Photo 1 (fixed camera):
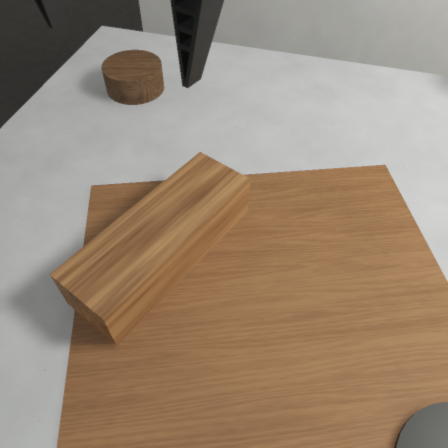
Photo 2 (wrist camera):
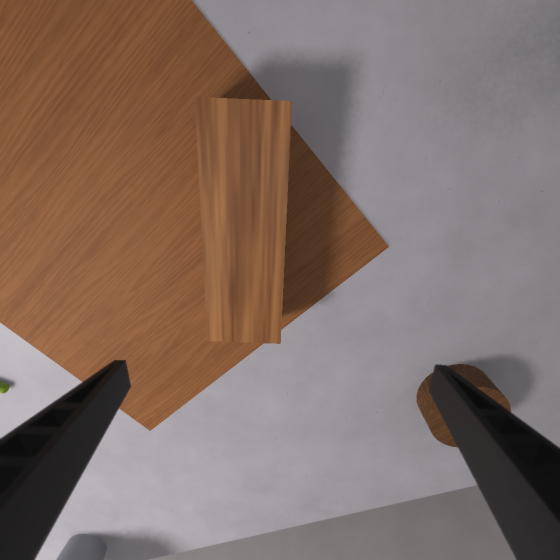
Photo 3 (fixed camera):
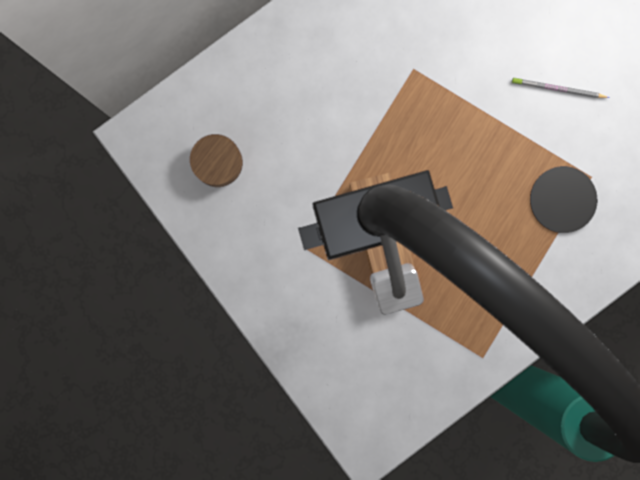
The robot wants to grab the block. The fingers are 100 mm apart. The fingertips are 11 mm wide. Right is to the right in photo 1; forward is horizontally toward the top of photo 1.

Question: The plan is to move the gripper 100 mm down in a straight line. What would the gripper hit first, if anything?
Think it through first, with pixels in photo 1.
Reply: Path of the gripper's tip: (119, 51) to (144, 179)
Height above the table: 161 mm to 60 mm
Nothing is in the way.
Answer: Nothing
